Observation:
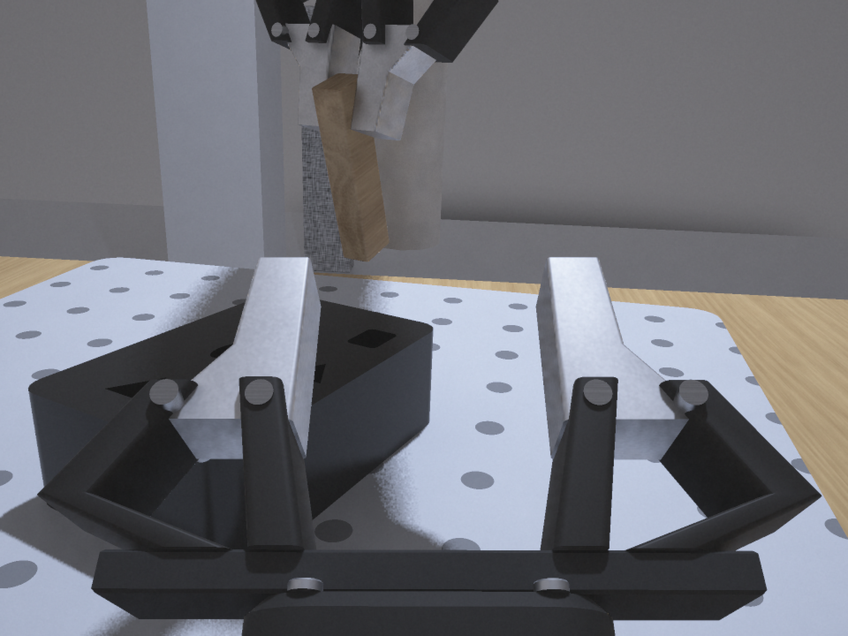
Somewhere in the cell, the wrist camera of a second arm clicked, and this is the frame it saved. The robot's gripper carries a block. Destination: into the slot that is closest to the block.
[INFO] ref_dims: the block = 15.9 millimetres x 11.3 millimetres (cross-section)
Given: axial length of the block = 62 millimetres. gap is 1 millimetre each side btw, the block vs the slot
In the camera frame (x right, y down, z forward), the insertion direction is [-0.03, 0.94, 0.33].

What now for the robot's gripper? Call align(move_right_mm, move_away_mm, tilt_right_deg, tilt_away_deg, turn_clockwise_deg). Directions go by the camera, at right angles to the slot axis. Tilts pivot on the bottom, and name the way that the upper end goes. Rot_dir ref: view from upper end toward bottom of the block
align(2.4, 3.4, 9, 15, 0)
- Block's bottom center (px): (366, 249)
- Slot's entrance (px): (372, 338)
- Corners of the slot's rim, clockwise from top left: (344, 341), (370, 328), (398, 334), (374, 349)
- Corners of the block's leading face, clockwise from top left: (342, 257), (365, 237), (390, 241), (368, 262)
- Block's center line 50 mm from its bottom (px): (344, 116)
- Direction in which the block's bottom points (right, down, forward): [0.10, 0.82, 0.57]
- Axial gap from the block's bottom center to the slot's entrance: 36.0 mm
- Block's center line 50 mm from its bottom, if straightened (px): (368, 108)
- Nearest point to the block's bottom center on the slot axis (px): (373, 247)
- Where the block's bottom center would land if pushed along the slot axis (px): (366, 341)
